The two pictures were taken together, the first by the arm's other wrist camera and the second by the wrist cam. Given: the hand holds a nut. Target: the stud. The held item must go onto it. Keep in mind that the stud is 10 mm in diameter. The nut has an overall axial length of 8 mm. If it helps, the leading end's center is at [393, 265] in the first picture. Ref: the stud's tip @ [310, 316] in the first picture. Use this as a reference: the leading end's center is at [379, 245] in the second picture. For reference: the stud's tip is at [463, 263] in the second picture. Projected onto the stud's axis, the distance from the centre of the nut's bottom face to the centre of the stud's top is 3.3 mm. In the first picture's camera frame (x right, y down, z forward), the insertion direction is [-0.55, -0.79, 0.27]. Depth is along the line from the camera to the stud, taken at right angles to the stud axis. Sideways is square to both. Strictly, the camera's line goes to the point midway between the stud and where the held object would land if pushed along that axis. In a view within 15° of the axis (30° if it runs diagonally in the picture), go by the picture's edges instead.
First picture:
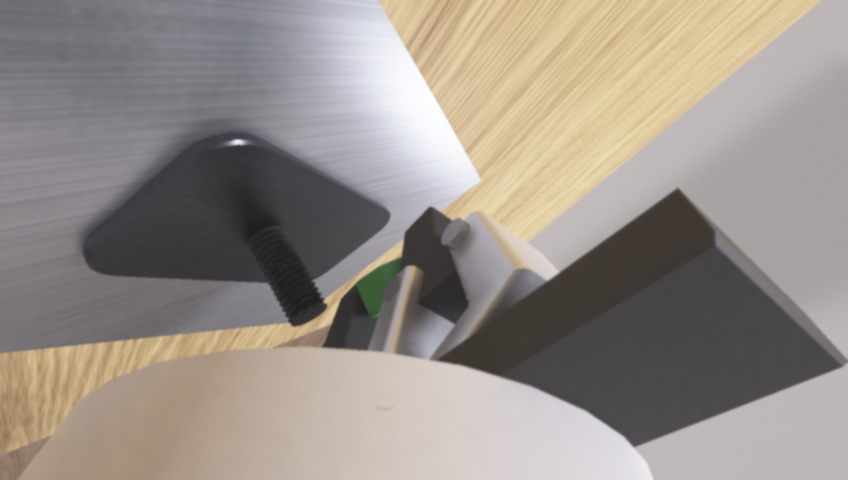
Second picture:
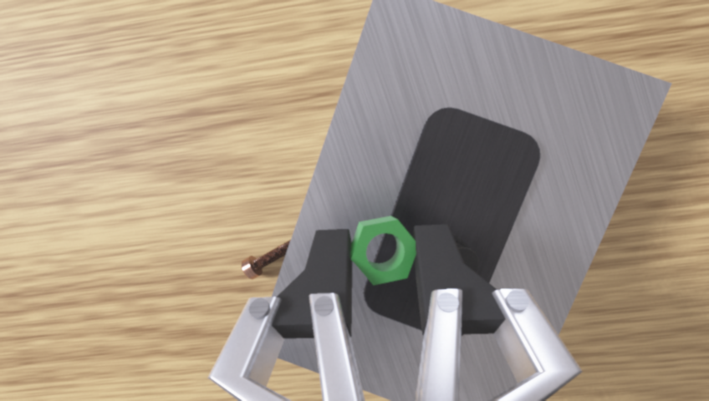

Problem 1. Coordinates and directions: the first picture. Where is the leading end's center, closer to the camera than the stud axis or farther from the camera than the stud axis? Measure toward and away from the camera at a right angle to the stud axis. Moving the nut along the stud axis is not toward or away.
Closer
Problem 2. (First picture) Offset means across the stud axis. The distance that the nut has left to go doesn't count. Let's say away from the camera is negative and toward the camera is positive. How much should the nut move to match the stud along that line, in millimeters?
-12.4 mm
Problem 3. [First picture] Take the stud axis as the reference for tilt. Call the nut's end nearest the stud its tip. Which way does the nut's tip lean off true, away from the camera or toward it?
Toward
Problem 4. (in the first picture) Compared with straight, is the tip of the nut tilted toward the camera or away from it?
The tip is tilted 8.2° toward the camera.
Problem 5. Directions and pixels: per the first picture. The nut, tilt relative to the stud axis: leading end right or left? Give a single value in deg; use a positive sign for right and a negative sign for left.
6.8
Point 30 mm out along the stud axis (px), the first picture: [372, 429]
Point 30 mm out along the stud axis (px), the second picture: [499, 303]
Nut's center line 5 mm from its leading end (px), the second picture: [382, 249]
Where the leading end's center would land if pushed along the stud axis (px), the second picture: [379, 243]
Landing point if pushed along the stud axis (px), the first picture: [385, 253]
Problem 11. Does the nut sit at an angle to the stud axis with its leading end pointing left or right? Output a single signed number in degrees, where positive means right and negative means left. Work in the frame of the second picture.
-10.0
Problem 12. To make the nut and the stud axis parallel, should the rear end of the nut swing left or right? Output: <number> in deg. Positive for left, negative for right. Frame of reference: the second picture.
10.0
